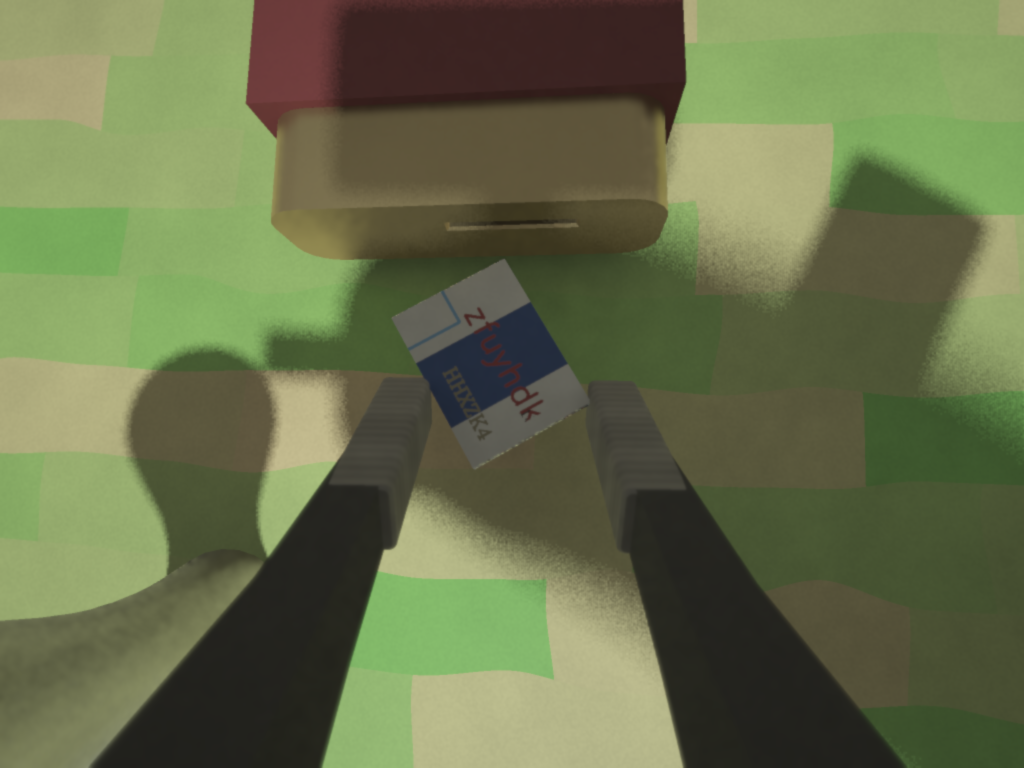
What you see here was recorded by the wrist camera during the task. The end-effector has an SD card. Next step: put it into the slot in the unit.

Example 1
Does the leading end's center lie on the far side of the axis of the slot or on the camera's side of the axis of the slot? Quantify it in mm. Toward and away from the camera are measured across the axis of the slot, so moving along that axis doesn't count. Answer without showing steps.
Far side, 2 mm

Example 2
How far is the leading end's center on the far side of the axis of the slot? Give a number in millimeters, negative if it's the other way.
+2

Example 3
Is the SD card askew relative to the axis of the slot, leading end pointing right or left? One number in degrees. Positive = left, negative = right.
+29

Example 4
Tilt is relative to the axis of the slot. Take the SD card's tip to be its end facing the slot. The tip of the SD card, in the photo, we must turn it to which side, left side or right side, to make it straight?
right

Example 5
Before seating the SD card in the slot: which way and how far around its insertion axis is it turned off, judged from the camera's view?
clockwise 5°

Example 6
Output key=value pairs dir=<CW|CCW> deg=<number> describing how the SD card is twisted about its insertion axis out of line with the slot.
dir=CW deg=5

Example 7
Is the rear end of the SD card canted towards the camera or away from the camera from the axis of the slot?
Towards

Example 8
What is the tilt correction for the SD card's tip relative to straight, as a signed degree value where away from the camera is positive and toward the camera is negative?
-6°
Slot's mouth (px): [511, 224]
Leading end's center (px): [448, 289]
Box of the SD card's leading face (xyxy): [390, 257, 504, 321]
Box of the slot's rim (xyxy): [446, 220, 576, 229]
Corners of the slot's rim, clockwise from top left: [446, 223], [576, 220], [576, 225], [449, 229]
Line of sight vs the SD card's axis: 68°
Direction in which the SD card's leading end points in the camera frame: [-0.49, -0.85, 0.20]
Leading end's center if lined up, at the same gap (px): [511, 288]
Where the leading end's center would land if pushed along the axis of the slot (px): [450, 226]
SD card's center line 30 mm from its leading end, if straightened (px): [444, 449]
